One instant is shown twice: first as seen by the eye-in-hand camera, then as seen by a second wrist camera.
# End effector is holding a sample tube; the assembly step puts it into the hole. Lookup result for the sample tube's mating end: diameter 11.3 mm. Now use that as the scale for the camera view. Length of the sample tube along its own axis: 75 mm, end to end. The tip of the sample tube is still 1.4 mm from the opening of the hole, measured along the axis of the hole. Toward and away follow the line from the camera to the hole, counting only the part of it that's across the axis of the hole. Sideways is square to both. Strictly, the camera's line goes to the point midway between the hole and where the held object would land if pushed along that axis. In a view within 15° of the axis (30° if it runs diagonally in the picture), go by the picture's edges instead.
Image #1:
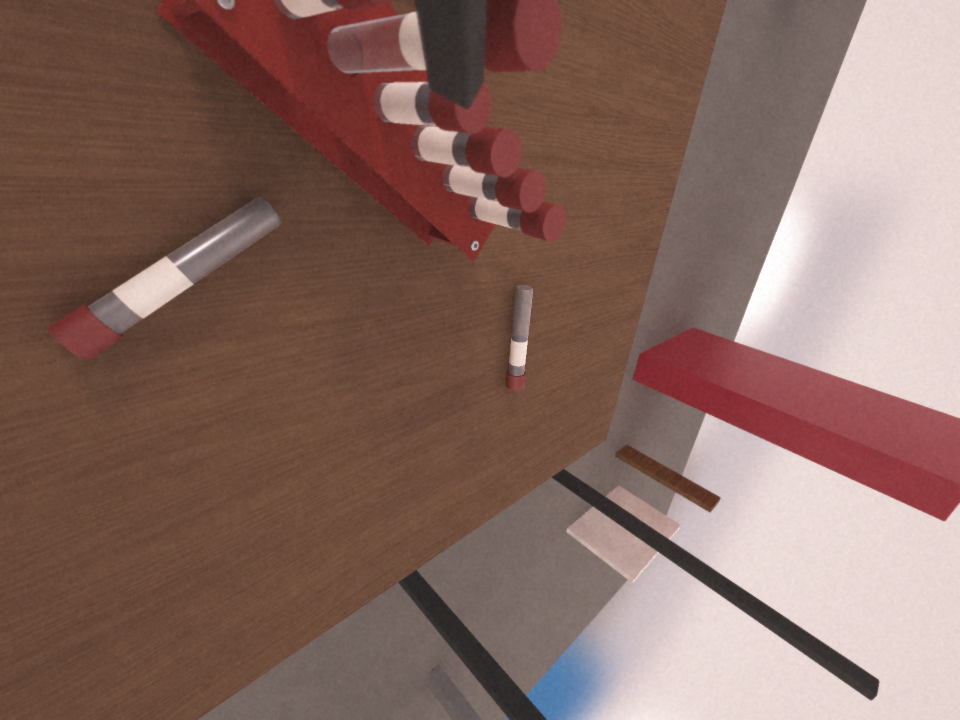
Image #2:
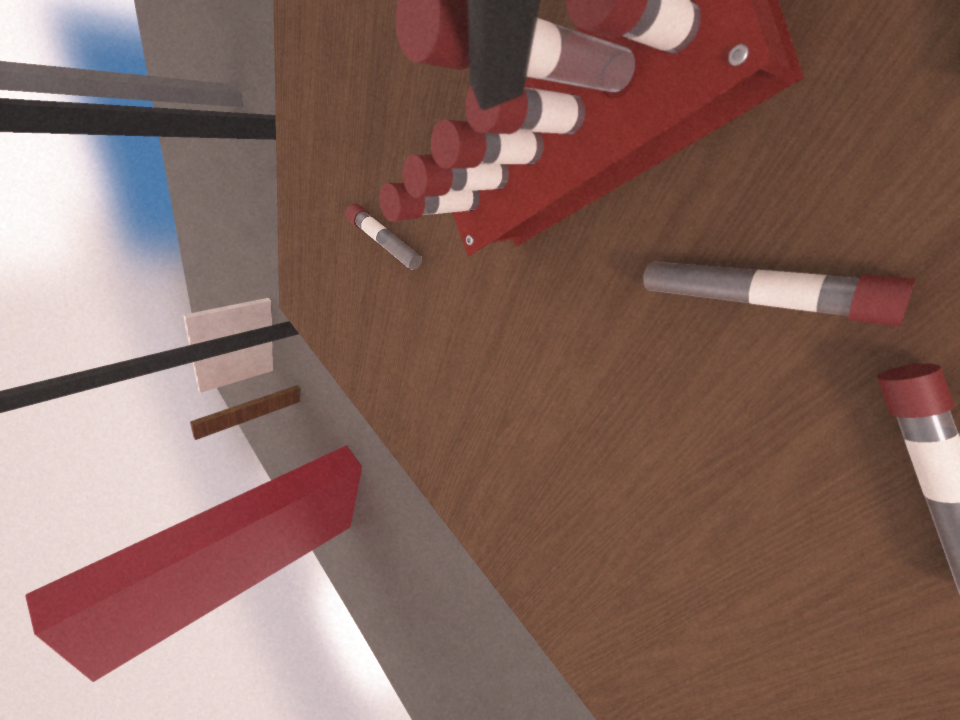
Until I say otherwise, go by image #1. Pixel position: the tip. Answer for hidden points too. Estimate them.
(343, 50)
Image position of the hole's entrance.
(345, 53)
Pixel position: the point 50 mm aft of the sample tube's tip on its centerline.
(453, 37)
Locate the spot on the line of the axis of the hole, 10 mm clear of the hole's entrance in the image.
(363, 51)
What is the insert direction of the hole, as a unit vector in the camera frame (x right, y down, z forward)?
[-0.68, -0.38, 0.62]
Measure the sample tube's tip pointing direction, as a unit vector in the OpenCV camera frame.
[-0.68, -0.38, 0.62]
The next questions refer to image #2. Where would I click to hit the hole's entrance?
(617, 75)
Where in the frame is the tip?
(618, 70)
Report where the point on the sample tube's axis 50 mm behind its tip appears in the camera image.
(506, 41)
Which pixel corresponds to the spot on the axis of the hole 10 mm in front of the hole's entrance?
(600, 71)
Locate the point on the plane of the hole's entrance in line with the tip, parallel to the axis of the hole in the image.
(621, 71)
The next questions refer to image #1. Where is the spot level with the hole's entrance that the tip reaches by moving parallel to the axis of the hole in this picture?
(341, 50)
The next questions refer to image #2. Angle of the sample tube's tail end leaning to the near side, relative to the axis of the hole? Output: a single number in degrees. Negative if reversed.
0.0
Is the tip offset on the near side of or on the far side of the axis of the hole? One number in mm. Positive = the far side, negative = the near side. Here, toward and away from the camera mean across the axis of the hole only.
-0.6
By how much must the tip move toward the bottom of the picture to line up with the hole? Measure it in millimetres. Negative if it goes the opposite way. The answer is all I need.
1.3
